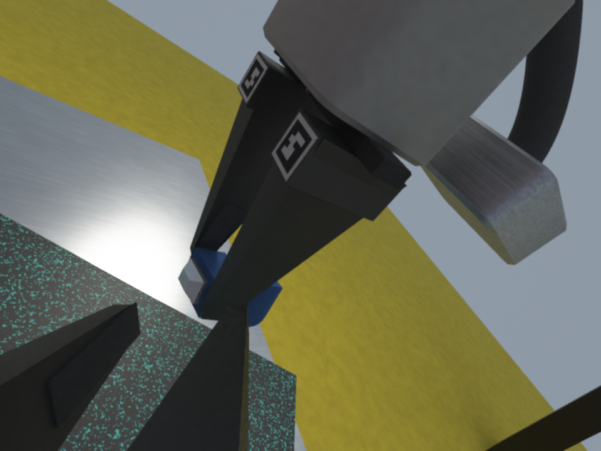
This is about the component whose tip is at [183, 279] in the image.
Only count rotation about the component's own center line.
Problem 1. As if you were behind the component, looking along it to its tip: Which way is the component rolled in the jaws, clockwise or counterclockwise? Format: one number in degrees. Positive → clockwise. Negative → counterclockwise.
13
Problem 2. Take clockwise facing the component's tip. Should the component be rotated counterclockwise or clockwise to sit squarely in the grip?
clockwise
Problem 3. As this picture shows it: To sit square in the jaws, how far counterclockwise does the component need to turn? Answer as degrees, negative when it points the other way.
-13
